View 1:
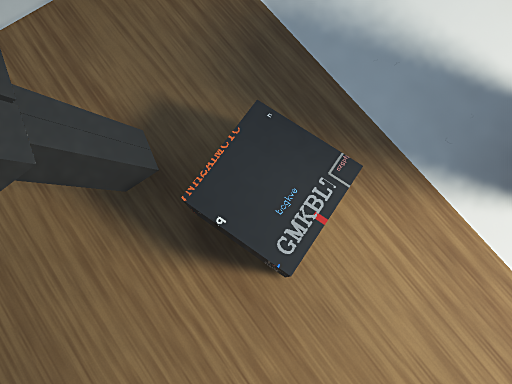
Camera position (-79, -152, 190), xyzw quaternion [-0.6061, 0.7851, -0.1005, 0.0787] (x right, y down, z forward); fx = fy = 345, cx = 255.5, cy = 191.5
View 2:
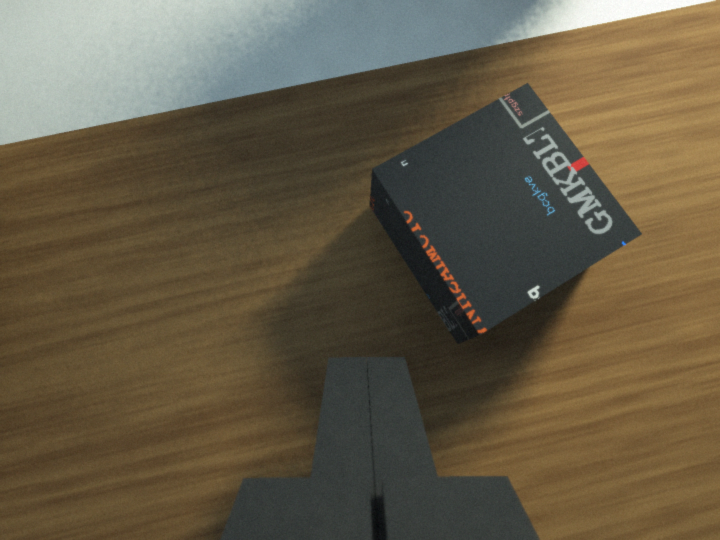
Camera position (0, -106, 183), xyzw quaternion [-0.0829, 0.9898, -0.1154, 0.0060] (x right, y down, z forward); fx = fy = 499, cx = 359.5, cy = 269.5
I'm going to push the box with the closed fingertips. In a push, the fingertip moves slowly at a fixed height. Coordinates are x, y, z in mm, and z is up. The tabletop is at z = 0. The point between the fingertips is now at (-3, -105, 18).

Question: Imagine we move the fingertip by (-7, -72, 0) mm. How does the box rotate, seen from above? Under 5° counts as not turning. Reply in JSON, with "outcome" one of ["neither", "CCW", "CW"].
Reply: {"outcome": "CW"}

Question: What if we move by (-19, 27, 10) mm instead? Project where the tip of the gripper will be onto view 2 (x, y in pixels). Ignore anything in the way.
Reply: (417, 499)

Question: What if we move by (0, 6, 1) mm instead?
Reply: (362, 410)

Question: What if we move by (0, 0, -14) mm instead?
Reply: (365, 389)

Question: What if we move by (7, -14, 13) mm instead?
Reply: (351, 341)

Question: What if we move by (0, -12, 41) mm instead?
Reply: (378, 341)
